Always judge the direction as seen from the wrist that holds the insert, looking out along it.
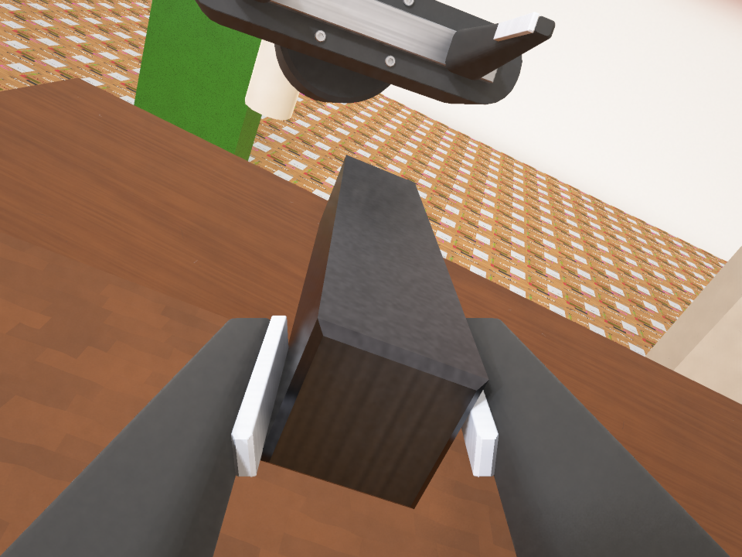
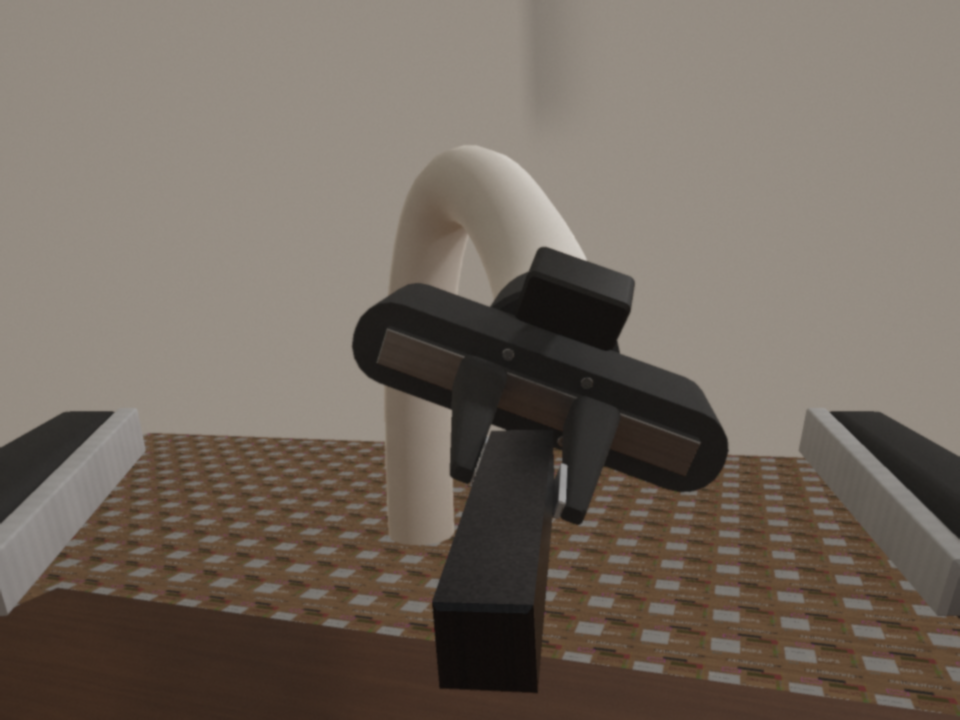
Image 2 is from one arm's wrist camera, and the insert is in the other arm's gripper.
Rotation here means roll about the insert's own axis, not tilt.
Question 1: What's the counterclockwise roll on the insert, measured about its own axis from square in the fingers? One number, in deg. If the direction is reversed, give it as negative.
-22
